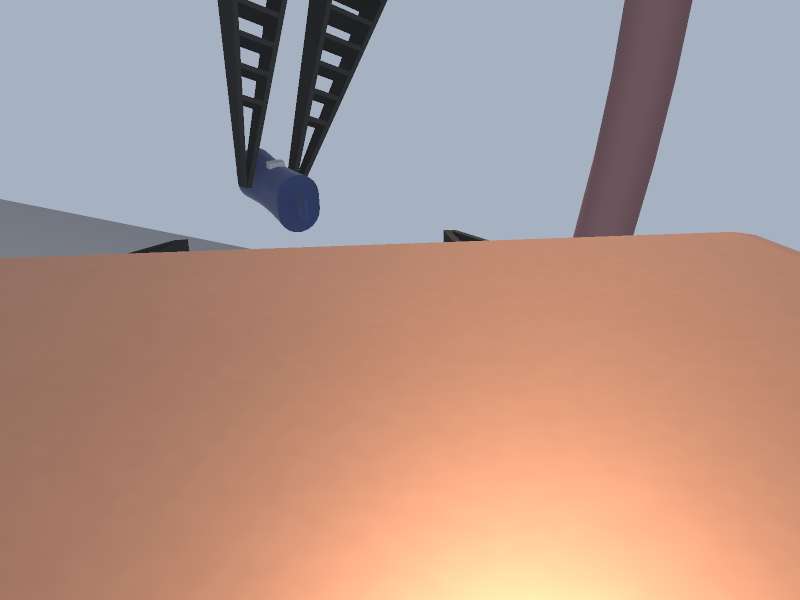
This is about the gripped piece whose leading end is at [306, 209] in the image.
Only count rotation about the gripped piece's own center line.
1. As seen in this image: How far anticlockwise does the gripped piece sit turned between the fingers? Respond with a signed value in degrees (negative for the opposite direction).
23

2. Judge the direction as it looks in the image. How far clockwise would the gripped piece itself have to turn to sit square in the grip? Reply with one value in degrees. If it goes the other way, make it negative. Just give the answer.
23

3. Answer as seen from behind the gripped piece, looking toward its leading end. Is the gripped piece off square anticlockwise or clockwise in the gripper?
Clockwise

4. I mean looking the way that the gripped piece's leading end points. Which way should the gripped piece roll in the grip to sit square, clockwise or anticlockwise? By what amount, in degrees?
23 deg anticlockwise
